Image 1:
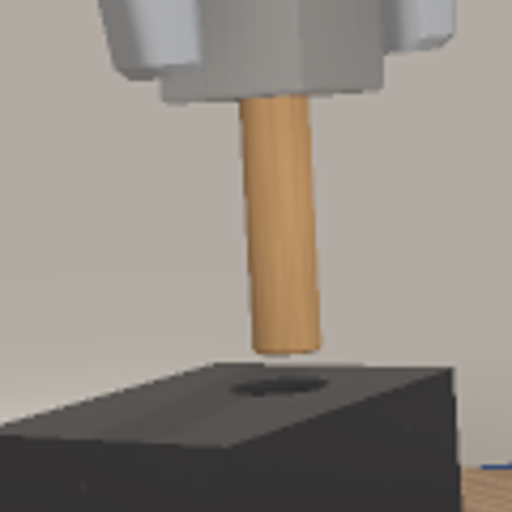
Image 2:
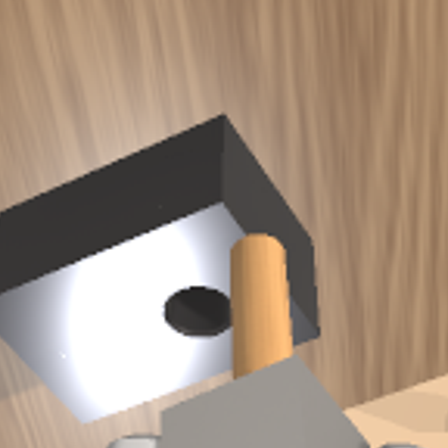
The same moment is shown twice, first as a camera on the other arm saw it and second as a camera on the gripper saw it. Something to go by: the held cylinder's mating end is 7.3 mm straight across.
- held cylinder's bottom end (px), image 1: [287, 351]
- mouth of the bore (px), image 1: [279, 386]
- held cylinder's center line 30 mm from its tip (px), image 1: [272, 67]
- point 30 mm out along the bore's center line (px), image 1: [256, 80]
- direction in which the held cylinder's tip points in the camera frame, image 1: [0.06, 0.99, 0.10]
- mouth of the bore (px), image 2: [199, 312]
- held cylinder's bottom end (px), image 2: [257, 253]
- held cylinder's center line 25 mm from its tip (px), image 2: [265, 409]
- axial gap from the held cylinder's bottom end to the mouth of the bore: 1 mm
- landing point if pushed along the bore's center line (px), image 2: [257, 246]
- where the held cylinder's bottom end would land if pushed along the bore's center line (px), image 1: [288, 363]
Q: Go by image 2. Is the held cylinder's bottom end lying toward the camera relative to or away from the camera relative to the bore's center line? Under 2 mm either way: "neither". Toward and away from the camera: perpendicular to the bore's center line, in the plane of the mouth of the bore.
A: toward
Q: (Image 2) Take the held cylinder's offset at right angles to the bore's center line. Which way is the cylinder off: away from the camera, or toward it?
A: toward
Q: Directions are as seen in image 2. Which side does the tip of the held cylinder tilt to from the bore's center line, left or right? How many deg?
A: left, 2°
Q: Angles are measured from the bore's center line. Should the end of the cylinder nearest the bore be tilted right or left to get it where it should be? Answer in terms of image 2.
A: right
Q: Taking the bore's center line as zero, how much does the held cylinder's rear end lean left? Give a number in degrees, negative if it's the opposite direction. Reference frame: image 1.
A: -1
